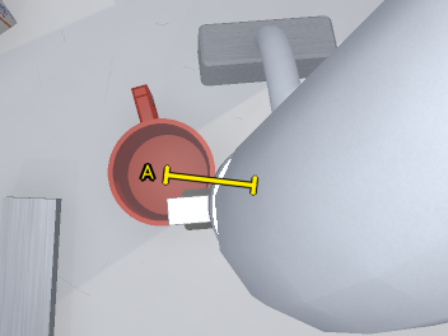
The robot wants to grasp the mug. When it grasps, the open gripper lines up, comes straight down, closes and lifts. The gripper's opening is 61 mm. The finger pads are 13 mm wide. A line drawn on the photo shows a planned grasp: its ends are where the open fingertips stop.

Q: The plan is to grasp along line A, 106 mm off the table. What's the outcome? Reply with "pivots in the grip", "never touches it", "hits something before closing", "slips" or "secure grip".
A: never touches it
